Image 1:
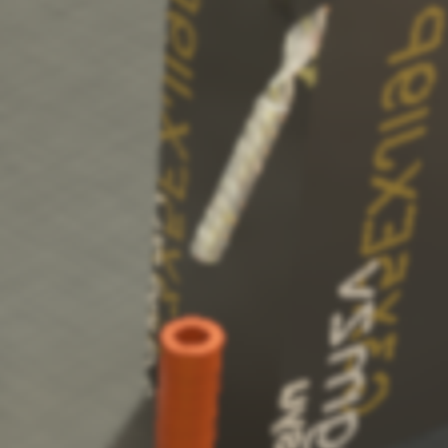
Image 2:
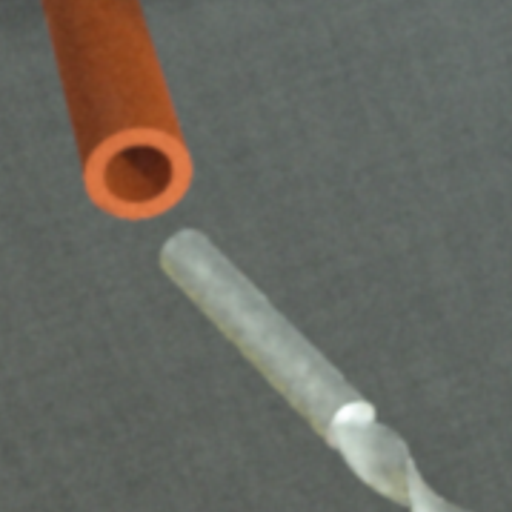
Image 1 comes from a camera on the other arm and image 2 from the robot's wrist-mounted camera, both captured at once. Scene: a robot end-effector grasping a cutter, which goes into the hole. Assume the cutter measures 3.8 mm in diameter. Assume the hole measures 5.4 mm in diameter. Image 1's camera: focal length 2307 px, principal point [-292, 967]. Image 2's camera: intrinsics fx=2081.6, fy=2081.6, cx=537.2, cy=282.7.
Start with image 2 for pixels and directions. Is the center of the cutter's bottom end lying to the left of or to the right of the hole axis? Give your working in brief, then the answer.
Leading end at [180, 248], hole at [138, 174]
Gap along the axis ≈ 12.0 mm
Pushed straight in, it lands at [155, 163]
Its miss has a component of 18.9 px right
Scale that way ≈ 13.02 px/mm
Offset = 18.9 / 13.02 = 1.5 mm
Answer: Right
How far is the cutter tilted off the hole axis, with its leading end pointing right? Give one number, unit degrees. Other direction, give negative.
-19
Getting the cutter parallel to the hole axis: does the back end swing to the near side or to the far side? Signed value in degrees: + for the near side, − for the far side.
8
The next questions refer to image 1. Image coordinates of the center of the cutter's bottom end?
[203, 256]
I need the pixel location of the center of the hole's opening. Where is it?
[192, 336]
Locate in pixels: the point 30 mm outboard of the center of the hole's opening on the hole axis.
[206, 141]
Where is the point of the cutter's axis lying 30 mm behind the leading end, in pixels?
[298, 50]
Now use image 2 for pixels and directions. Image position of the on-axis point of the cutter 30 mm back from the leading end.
[414, 491]
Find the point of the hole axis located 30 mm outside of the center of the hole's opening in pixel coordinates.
[205, 411]
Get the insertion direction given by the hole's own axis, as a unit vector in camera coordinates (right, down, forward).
[-0.30, -0.57, 0.77]
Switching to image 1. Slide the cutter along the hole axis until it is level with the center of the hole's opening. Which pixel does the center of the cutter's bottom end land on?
[197, 330]
